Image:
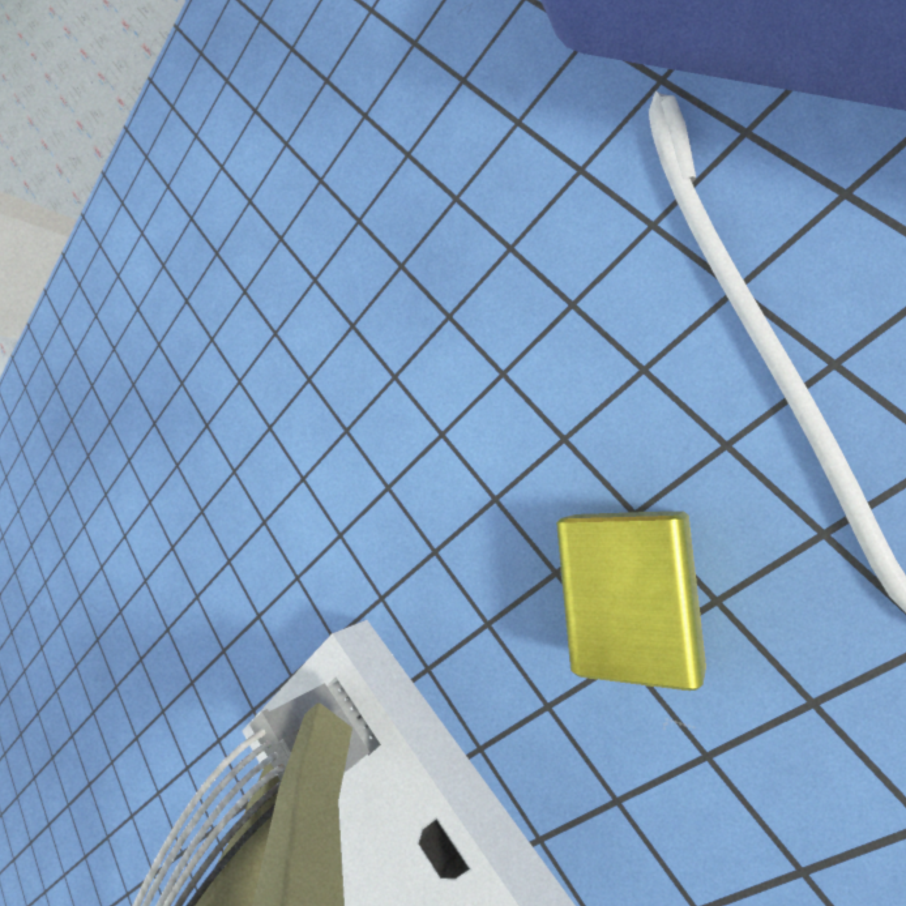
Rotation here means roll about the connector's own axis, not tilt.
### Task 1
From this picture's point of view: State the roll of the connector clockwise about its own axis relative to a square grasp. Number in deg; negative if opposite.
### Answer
-3
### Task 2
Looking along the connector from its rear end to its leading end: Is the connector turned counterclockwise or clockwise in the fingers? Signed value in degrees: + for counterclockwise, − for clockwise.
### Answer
3
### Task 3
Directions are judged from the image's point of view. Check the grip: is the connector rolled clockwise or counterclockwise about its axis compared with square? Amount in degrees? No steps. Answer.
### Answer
Counterclockwise, 3°
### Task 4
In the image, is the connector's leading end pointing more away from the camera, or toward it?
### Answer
Away
